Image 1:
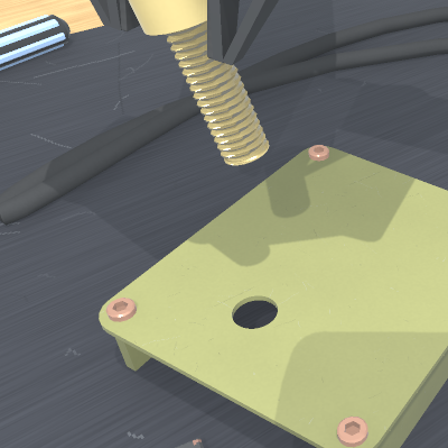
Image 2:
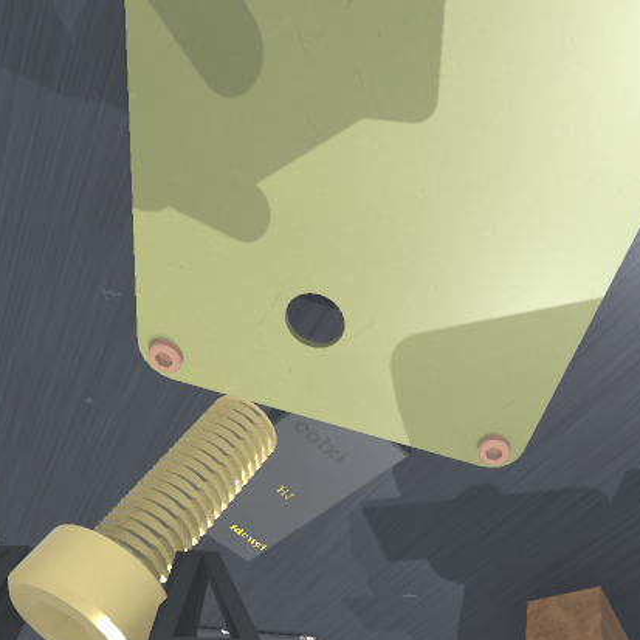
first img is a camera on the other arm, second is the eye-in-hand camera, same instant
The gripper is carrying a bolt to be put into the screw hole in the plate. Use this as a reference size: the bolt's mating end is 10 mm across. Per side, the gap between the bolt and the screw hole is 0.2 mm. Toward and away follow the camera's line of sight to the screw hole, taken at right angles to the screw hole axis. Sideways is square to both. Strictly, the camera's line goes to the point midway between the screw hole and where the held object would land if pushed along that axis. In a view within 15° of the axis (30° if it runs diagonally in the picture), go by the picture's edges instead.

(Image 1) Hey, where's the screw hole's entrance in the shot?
[254, 311]
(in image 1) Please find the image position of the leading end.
[247, 153]
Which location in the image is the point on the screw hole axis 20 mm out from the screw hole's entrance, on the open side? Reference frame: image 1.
[242, 248]
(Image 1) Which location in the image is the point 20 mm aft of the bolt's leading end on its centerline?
[205, 62]
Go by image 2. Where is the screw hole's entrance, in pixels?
[314, 321]
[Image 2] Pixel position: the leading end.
[245, 425]
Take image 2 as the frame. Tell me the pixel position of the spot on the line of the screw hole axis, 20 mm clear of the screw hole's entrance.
[288, 394]
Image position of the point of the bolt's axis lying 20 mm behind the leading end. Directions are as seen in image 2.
[156, 525]
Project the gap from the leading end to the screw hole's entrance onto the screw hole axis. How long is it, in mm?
38 mm
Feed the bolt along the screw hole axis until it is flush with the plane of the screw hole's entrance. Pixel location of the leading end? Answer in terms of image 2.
[306, 272]
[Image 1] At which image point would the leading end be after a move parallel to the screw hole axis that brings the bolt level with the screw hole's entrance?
[269, 285]
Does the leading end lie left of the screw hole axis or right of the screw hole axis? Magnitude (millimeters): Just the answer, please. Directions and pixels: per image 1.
right, 4 mm
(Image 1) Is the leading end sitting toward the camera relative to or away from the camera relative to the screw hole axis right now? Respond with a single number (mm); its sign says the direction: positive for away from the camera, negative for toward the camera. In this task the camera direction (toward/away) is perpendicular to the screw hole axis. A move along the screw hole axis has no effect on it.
8
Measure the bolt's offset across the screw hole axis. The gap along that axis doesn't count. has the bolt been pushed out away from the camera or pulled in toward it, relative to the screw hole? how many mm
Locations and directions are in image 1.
pushed out away from the camera, 8 mm
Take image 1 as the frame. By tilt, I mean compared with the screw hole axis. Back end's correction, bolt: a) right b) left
a
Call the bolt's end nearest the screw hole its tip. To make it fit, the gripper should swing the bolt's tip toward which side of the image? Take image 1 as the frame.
Left
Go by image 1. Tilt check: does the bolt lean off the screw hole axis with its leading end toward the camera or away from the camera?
toward
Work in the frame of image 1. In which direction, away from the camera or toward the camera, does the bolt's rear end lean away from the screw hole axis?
away
